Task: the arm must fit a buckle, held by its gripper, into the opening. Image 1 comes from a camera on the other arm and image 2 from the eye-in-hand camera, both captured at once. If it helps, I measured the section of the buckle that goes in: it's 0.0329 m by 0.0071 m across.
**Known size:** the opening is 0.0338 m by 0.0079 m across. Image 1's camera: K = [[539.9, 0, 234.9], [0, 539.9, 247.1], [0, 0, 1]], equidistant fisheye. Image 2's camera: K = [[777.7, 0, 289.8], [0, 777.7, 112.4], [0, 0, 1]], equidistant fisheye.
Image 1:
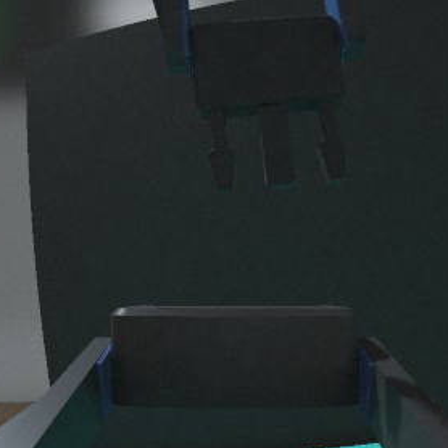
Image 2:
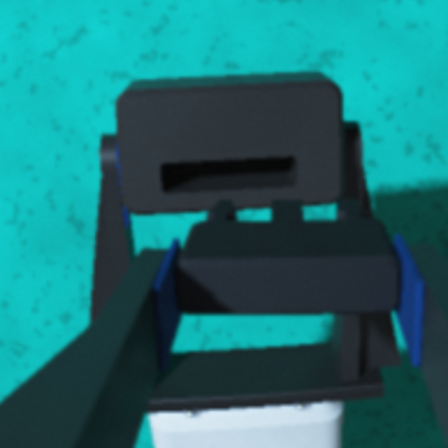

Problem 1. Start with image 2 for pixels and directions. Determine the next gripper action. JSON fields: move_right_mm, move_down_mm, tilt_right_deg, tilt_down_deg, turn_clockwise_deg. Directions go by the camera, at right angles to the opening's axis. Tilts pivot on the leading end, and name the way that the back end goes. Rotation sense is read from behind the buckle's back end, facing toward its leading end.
{"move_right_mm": -11.7, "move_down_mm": -2.0, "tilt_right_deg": 5, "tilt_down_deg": 1, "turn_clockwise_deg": -1}
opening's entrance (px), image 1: (230, 308)
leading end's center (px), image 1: (280, 186)
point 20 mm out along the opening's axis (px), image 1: (230, 223)
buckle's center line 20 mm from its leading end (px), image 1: (271, 107)
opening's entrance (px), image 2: (228, 175)
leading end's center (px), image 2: (287, 215)
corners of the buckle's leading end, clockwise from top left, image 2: (217, 199), (356, 197), (356, 229), (218, 231)
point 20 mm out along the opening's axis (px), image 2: (230, 196)
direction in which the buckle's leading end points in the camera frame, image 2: [-0.01, -0.15, 0.99]
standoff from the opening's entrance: 28 mm
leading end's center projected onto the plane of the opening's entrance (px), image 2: (276, 181)
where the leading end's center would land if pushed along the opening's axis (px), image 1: (281, 308)
